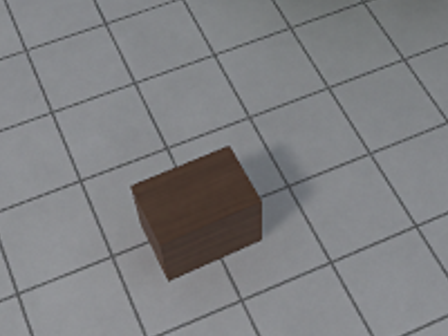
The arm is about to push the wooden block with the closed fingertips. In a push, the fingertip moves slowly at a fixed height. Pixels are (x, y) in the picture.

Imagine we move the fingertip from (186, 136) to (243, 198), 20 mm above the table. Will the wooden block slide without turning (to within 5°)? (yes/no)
no
